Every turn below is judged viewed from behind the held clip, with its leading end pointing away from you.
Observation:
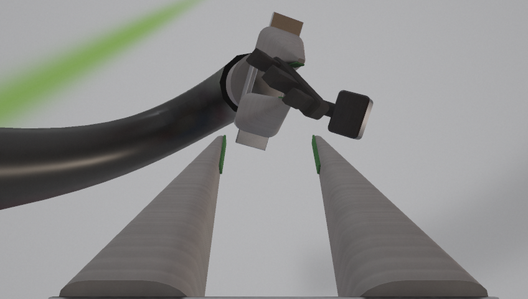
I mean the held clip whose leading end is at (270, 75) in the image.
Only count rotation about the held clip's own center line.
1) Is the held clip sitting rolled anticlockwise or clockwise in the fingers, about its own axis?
anticlockwise
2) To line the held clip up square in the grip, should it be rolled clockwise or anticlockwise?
clockwise
